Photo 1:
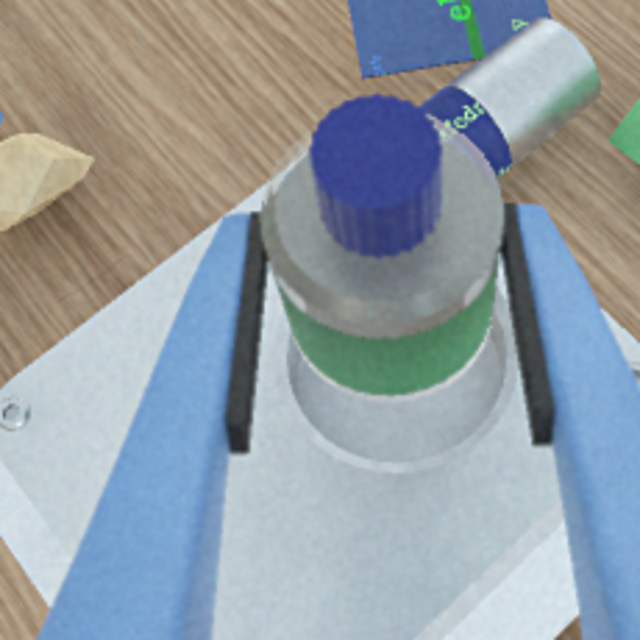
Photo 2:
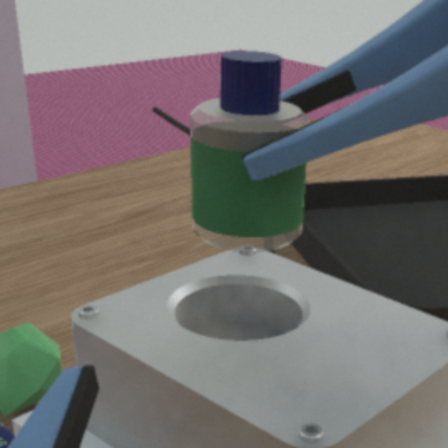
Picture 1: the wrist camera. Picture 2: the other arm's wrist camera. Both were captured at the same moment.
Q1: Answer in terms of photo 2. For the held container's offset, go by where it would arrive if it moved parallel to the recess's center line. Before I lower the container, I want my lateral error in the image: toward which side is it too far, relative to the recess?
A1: The right.
